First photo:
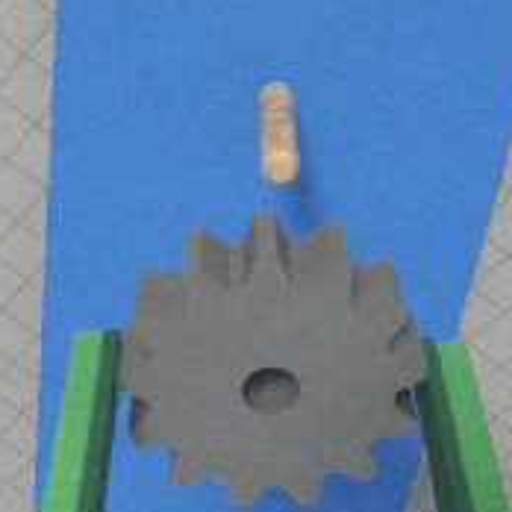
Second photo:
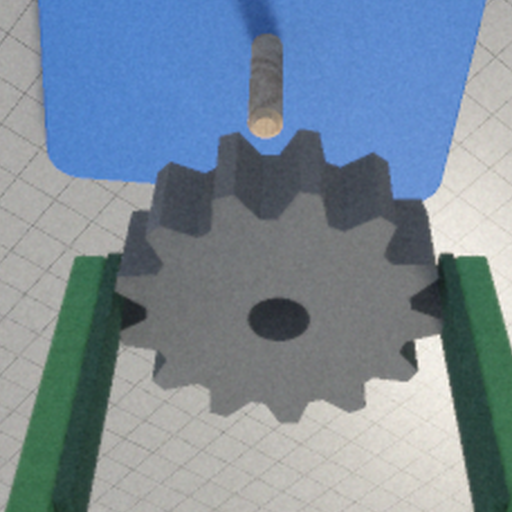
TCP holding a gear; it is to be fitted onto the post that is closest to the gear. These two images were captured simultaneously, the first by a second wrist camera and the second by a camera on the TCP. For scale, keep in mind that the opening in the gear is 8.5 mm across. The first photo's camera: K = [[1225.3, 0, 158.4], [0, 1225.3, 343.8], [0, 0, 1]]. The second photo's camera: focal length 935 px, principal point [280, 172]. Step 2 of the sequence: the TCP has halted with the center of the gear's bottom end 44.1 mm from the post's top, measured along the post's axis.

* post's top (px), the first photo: [280, 171]
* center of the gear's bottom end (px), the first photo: [267, 340]
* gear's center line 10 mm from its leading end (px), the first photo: [270, 377]
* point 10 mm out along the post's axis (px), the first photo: [282, 198]
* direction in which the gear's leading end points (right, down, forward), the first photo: [0.04, -0.55, 0.83]
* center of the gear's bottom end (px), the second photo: [280, 252]
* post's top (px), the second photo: [265, 127]
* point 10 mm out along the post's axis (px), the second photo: [264, 156]
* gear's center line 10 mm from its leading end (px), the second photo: [279, 301]
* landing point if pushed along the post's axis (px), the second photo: [280, 98]
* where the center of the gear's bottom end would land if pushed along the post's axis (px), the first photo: [263, 201]
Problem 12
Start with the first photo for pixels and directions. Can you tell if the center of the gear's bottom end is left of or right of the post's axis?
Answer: left
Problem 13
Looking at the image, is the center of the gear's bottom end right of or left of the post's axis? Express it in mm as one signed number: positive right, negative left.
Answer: -3.4
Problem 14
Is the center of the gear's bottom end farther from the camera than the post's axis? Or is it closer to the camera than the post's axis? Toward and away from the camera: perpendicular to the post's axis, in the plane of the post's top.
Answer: farther
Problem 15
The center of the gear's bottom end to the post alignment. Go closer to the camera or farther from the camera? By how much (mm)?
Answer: 6.0 mm closer
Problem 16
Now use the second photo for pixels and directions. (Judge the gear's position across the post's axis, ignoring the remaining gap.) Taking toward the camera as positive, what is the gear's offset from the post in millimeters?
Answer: 6.3 mm
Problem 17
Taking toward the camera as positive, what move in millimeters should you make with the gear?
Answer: -6.3 mm
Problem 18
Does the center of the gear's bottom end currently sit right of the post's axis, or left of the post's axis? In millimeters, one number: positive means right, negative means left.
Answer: 2.7
